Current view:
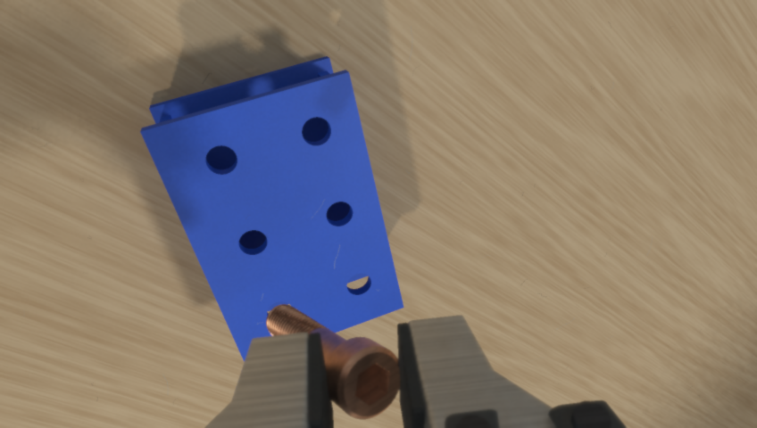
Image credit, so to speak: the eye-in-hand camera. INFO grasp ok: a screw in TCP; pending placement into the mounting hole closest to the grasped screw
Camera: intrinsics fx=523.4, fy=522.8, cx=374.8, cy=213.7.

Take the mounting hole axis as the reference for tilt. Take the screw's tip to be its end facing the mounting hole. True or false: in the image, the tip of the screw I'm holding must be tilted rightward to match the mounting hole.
True
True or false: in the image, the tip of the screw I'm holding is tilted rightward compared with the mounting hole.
False
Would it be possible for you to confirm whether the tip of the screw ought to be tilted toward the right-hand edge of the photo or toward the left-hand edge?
It ought to be tilted toward the right-hand edge.
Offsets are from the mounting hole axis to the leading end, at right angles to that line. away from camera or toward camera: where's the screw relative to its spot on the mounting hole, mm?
away from camera, 0.9 mm
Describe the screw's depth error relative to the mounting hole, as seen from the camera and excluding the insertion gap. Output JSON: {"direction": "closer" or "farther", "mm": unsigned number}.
{"direction": "farther", "mm": 0.9}
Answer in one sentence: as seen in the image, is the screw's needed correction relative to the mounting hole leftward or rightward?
Its needed correction is leftward.
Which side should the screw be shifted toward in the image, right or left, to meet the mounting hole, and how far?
Left, 3.2 mm
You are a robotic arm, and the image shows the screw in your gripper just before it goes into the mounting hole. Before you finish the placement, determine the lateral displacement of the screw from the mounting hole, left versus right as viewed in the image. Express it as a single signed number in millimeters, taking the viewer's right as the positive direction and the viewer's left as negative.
+3.2 mm
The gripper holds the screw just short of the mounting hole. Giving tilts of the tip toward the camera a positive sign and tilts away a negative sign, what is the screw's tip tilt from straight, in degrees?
-17°
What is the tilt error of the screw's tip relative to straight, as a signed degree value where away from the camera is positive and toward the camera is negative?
+17°
